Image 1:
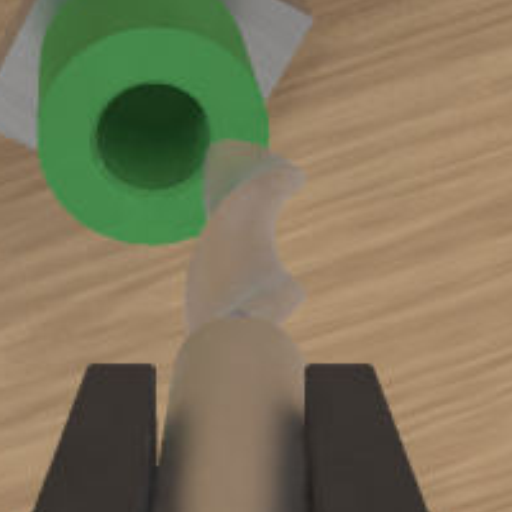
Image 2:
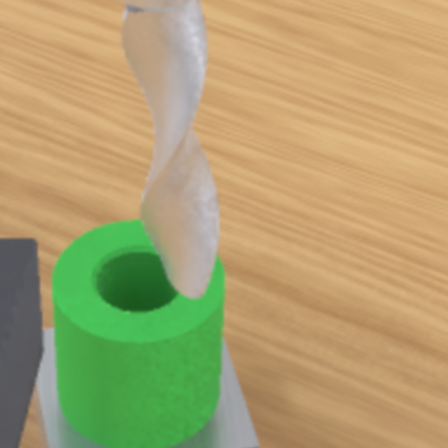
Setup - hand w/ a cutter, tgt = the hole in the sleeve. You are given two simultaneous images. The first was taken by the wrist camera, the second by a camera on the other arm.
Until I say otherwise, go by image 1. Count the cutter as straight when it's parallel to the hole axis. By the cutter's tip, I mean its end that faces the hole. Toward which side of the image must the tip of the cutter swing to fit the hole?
Left
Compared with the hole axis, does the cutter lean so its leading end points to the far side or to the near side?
Far side
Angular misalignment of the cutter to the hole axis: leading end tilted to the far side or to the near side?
Far side
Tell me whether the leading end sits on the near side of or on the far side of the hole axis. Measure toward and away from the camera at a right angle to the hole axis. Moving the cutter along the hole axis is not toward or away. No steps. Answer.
Far side
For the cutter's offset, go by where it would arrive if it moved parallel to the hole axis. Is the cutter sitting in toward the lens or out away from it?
out
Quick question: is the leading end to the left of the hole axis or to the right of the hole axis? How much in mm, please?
Right, 10.7 mm
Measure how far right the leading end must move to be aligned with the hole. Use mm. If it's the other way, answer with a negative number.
-10.7
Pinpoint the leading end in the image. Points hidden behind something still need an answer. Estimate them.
[254, 166]
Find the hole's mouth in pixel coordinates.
[154, 139]
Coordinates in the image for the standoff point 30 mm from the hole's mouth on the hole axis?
[170, 245]
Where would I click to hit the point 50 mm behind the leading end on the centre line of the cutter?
[239, 382]
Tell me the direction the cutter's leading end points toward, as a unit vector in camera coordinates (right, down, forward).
[0.04, -0.41, 0.91]
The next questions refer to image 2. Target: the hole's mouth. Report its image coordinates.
[138, 278]
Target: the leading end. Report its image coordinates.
[185, 275]
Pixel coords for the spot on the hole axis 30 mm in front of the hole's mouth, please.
[138, 131]
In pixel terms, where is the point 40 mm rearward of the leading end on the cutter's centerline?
[164, 45]
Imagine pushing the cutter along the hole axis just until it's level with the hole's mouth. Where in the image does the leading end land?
[184, 316]
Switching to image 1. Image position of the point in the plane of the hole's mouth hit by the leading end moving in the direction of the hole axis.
[246, 138]
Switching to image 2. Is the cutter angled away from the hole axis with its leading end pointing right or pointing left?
Right
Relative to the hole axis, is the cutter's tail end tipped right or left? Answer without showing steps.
Left
